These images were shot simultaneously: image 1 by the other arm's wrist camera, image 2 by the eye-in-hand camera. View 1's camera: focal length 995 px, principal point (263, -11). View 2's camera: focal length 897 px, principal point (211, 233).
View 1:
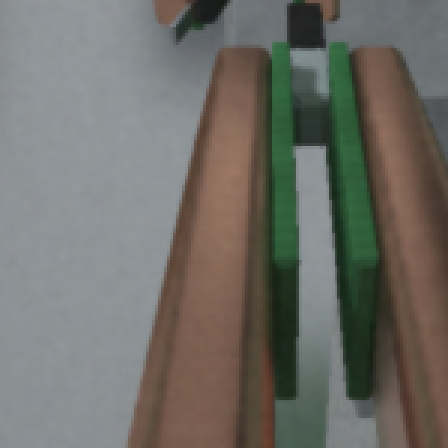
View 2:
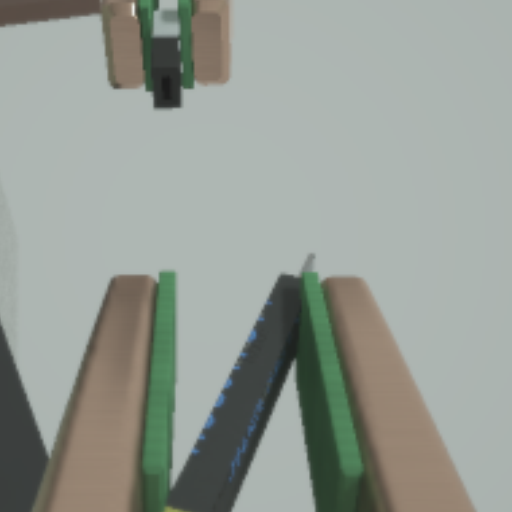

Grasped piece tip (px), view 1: (174, 35)
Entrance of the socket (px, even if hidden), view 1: (303, 27)
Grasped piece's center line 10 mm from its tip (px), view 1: (197, 4)
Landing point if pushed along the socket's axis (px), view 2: (291, 165)
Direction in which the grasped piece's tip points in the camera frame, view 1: [-0.35, 0.52, -0.78]
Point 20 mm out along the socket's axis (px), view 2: (166, 153)
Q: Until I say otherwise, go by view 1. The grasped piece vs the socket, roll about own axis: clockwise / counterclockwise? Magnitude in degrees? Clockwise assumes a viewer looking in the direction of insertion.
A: Hard to tell from this view: probably between 25° clockwise and 4° counterclockwise. I'd look again from closer, or from another side.
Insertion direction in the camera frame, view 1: [0.00, 0.44, -0.90]
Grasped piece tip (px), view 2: (311, 263)
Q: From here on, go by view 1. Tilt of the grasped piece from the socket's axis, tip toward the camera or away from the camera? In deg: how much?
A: 9° away
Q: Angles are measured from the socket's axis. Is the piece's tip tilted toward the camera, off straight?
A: No.
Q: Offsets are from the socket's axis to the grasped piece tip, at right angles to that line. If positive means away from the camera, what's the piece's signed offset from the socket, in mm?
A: +17.7 mm
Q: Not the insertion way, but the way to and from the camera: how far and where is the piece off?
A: 17.7 mm too far from the camera
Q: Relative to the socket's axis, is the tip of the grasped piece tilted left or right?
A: Left
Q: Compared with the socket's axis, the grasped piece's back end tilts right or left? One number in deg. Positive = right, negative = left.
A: 20
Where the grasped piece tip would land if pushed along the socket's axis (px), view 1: (158, 125)
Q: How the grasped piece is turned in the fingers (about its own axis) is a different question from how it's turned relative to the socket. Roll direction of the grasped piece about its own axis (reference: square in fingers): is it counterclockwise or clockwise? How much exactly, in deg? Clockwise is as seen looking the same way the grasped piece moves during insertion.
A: Can't tell exactly from this view: probably between 14° clockwise and 15° counterclockwise. I'd look again from closer, or from another side.
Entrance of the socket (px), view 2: (166, 88)
